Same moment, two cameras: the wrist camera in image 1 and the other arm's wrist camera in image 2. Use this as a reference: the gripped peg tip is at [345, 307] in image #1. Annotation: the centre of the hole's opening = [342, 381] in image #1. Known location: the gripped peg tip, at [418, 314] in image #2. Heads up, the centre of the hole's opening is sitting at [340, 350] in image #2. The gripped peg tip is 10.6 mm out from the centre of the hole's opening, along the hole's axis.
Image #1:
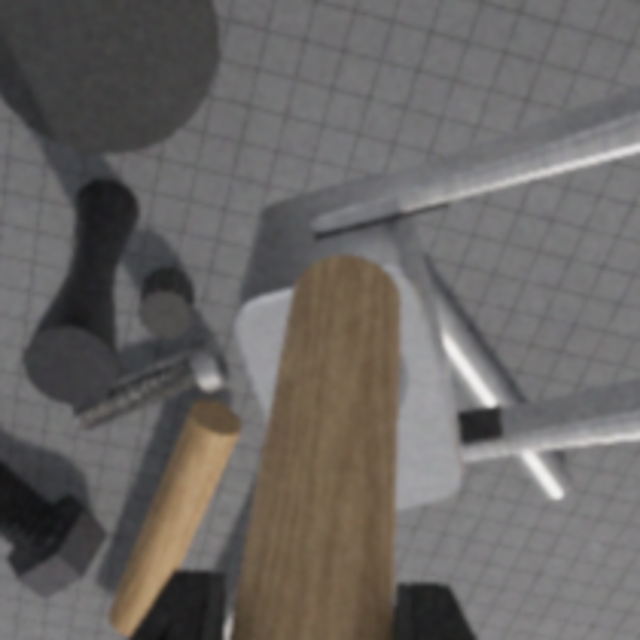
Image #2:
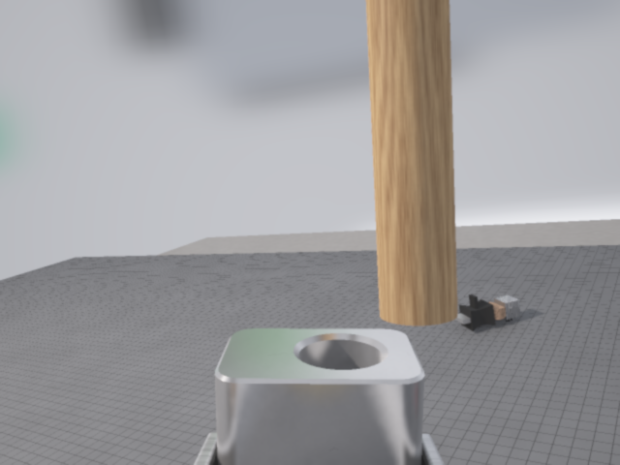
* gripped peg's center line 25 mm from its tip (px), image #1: [336, 391]
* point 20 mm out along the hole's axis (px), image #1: [340, 439]

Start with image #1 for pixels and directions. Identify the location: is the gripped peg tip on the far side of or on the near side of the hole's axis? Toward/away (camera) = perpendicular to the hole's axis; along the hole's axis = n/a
near side

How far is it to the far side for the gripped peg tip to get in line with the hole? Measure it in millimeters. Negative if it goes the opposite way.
18
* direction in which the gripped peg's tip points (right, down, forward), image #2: [0.06, 0.99, 0.12]
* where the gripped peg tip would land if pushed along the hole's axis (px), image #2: [416, 359]

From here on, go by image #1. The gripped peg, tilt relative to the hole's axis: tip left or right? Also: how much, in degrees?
2° right

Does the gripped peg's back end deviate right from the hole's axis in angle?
no
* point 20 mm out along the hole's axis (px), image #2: [341, 266]
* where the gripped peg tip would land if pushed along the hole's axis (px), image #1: [346, 281]
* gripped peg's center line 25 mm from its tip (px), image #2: [414, 201]

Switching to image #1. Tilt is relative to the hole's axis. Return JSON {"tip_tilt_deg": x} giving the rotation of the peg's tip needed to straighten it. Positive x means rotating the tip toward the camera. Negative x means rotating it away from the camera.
{"tip_tilt_deg": -4}

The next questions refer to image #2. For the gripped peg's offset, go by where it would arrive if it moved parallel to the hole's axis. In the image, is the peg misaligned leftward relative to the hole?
No
